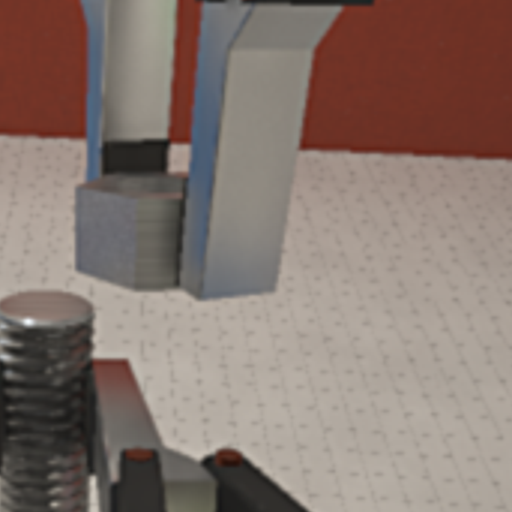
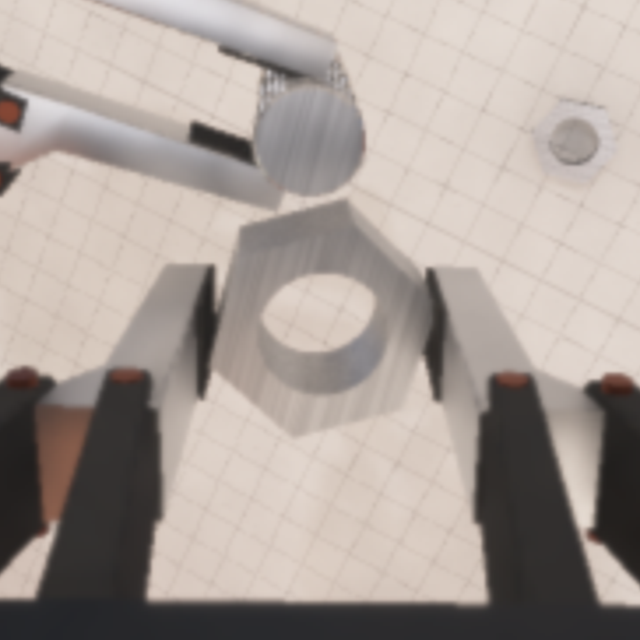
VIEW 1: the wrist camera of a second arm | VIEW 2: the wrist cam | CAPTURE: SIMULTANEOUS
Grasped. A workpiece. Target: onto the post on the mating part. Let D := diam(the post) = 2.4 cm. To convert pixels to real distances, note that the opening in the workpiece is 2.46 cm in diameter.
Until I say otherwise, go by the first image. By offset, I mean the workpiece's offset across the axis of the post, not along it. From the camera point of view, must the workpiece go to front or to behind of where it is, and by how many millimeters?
To front, 14.2 mm
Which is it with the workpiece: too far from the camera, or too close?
Too far from the camera, 14.2 mm.
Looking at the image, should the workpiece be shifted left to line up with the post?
Yes
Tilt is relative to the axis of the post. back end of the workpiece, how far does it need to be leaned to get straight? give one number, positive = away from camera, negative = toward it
-2°
